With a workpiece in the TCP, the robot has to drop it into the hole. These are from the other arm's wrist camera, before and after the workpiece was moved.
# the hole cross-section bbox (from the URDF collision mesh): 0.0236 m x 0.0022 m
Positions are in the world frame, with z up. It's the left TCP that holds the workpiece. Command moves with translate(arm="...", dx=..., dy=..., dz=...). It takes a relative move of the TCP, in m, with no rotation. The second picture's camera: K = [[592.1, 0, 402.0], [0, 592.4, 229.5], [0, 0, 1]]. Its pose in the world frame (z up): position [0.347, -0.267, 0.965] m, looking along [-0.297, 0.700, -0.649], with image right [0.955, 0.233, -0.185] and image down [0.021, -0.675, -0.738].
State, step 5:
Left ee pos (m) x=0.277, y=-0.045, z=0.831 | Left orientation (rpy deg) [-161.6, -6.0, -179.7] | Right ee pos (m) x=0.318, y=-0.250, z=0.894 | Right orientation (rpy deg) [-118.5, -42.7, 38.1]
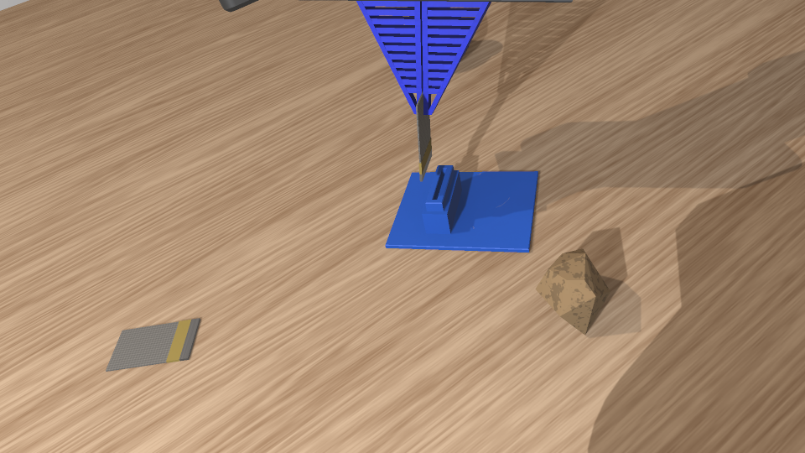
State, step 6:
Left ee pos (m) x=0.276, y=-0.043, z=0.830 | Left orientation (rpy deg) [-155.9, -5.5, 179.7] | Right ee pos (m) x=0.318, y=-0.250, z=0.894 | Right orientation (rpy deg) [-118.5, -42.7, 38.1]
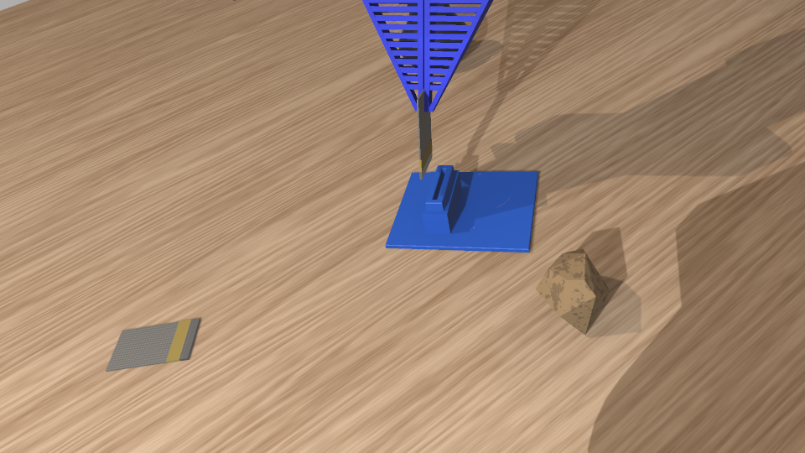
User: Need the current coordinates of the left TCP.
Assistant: x=0.276, y=-0.043, z=0.830
